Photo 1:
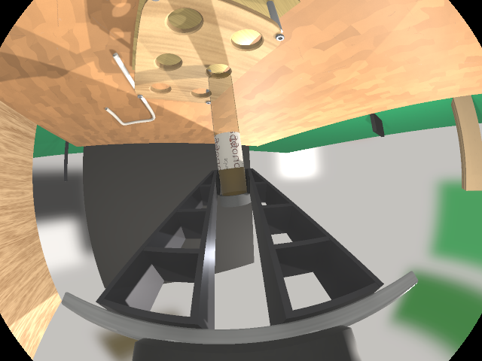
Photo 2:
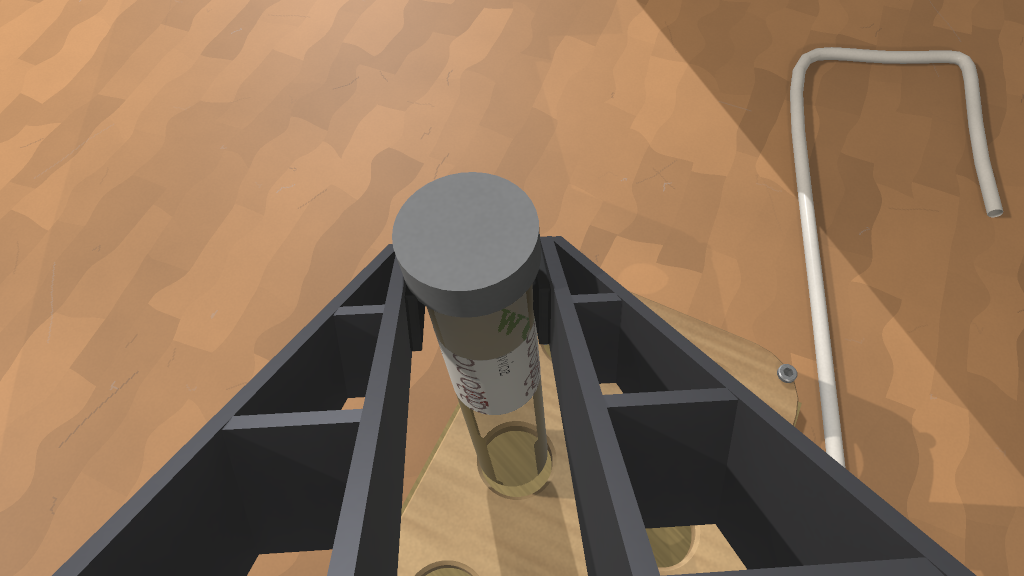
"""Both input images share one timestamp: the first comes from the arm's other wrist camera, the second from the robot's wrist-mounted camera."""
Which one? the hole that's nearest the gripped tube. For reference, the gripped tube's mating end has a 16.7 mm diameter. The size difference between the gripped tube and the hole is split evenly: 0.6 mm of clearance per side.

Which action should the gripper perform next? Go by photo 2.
Swing the gripped tube's rear end 5.3 degrees to the right and 2.4 degrees nearer to the camera, pivoting on its tip. Move the gripped tube 1.0 mm to the right. Then slide it straight in.
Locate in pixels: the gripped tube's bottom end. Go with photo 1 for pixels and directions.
[219, 77]
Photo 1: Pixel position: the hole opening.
[218, 71]
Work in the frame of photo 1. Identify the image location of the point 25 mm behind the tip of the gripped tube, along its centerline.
[223, 107]
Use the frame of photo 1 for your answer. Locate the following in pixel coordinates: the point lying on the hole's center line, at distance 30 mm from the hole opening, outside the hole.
[218, 107]
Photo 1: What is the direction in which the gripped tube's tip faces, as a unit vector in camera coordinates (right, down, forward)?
[-0.13, -0.99, -0.07]
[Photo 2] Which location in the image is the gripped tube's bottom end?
[513, 453]
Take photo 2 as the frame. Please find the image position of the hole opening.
[516, 459]
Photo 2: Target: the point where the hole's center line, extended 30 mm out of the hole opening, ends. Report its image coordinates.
[519, 418]
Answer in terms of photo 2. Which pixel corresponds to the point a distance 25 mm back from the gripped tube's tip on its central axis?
[504, 413]
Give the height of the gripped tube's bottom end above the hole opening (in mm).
5.2
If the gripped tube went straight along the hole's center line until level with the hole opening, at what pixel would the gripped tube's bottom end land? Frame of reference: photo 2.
[512, 459]
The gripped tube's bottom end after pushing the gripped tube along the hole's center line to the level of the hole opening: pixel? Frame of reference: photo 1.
[219, 71]
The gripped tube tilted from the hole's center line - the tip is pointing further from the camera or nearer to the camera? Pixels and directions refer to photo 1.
nearer
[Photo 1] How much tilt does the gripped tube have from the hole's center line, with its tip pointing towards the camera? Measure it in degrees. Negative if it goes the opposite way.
2.8
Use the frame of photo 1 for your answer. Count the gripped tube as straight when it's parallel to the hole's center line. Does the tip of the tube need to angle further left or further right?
Further right
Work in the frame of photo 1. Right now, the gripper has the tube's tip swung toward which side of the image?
Left
